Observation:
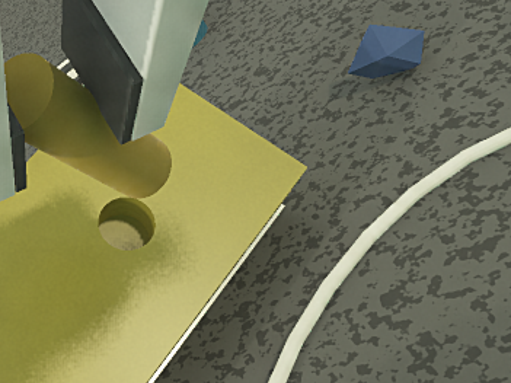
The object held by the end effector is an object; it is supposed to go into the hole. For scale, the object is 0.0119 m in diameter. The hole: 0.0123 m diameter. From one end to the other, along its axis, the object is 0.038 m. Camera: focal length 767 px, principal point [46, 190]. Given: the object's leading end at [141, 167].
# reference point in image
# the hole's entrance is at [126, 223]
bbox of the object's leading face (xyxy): [113, 136, 171, 198]
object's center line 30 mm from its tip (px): [51, 111]
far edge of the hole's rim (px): [133, 198]
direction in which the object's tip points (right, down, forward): [0.55, 0.25, 0.79]
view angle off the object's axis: 32.2°
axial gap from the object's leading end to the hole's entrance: 27.5 mm
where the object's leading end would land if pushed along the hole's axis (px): [127, 223]
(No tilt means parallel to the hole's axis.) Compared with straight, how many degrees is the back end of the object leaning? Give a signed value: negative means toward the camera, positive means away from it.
-16.3°
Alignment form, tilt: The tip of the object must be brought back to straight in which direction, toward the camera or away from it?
The tip must be brought back 16.3° toward the camera.
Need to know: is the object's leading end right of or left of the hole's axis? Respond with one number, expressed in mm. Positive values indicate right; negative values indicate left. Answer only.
+0.1
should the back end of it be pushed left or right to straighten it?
right
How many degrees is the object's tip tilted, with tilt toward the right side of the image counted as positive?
30.5°
